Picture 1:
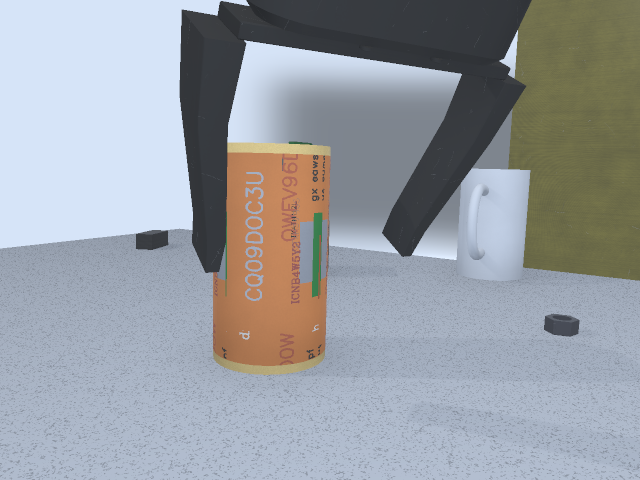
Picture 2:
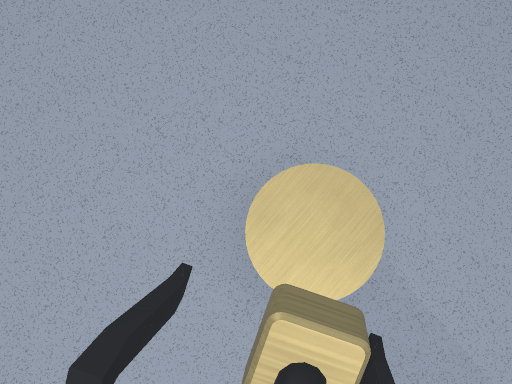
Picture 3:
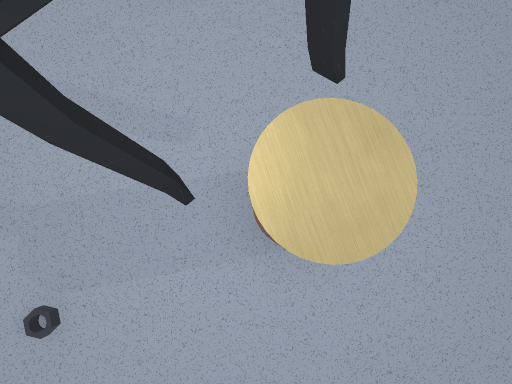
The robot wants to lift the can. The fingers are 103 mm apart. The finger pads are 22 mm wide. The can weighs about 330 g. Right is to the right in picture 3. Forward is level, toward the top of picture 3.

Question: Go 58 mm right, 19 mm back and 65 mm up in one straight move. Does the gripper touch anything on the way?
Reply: Yes
